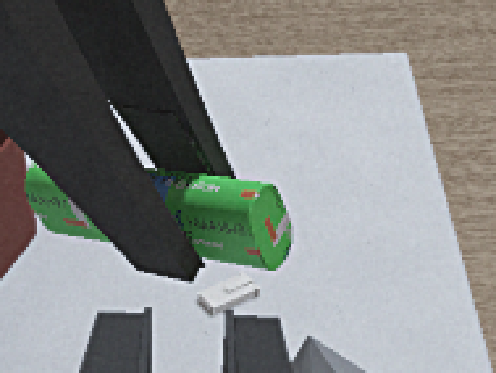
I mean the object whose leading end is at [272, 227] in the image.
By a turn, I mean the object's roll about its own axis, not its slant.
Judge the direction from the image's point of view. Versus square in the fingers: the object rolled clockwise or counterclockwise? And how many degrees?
Clockwise, 8.4°

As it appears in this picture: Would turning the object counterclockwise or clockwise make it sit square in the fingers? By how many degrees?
Counterclockwise, 8.4°

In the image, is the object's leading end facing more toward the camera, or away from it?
Toward
